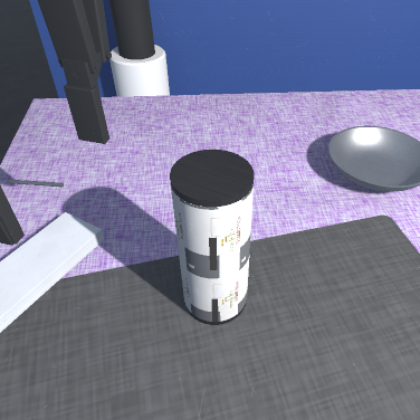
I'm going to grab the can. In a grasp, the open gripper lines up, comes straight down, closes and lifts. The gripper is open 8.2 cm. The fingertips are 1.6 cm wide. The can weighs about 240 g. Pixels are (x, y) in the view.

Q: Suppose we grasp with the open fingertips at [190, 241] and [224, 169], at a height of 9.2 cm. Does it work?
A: No
